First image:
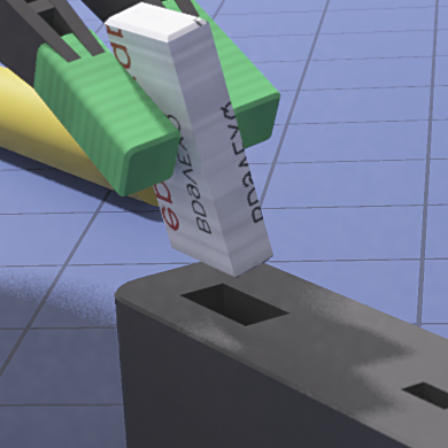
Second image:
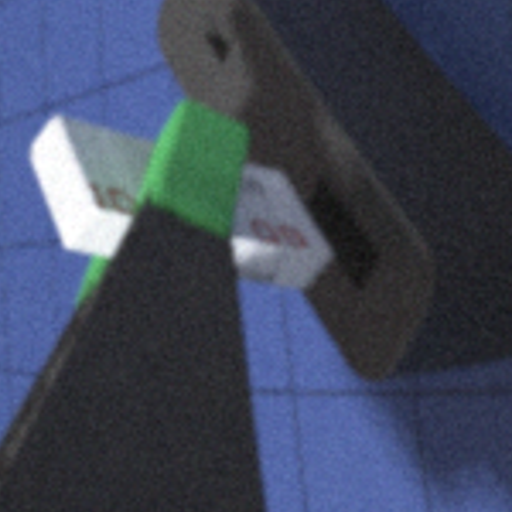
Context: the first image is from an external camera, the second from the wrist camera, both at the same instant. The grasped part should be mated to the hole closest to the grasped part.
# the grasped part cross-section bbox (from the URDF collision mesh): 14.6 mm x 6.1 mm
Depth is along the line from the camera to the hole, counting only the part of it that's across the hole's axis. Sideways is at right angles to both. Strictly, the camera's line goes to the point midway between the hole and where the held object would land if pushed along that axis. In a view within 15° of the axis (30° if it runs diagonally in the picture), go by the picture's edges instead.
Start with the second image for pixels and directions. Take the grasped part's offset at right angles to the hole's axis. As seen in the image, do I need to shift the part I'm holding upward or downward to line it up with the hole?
downward
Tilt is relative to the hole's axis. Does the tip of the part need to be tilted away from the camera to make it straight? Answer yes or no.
no
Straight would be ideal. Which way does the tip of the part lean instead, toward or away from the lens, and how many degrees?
Away from the lens, 10°
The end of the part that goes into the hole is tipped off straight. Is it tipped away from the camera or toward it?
away
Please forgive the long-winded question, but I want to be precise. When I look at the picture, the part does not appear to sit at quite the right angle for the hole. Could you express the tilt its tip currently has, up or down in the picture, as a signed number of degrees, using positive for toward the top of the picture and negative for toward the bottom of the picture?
-10°
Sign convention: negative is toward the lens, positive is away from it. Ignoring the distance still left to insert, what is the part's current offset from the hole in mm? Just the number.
-0.9
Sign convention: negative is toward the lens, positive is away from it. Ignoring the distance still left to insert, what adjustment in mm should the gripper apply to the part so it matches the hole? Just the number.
0.9
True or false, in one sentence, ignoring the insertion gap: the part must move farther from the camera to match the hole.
True, it must move farther from the camera.
